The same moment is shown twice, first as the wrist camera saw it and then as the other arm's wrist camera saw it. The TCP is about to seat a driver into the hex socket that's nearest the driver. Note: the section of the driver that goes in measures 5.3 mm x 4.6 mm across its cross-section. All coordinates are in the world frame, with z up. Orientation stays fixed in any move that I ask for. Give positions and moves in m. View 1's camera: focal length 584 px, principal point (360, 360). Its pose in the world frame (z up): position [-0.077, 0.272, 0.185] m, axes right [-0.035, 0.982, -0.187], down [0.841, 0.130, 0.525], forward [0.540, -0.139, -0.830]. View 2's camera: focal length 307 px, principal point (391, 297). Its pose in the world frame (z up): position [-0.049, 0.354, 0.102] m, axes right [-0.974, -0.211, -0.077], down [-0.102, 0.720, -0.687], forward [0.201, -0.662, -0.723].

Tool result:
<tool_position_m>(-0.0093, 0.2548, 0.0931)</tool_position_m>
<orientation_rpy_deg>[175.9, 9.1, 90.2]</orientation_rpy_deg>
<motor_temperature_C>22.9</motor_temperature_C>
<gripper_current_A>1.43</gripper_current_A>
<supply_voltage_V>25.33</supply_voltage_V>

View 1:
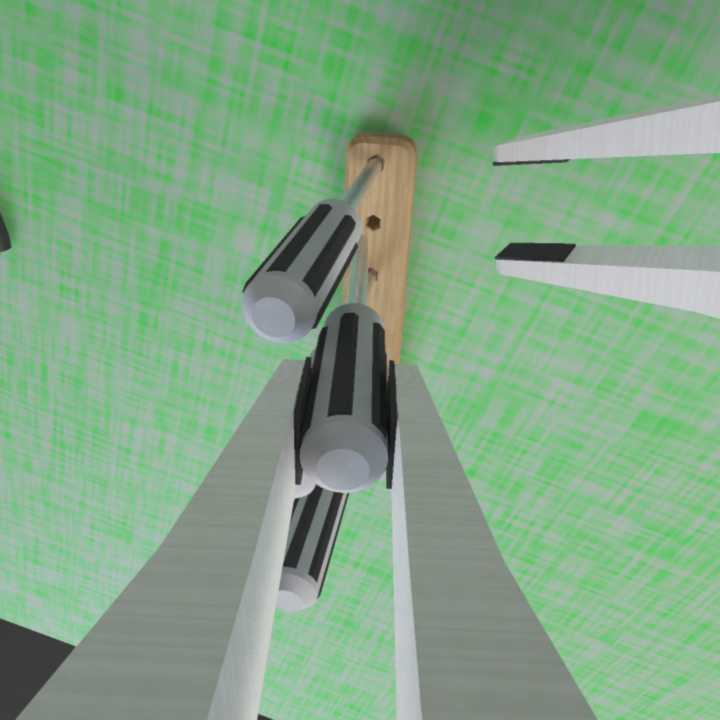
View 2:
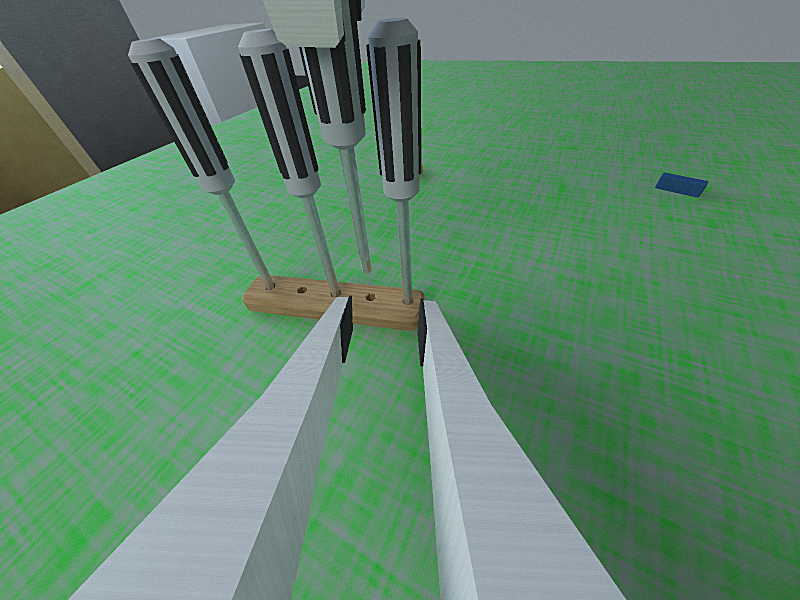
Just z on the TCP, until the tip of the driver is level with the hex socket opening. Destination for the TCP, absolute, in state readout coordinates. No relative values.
(-0.0093, 0.2548, 0.0735)
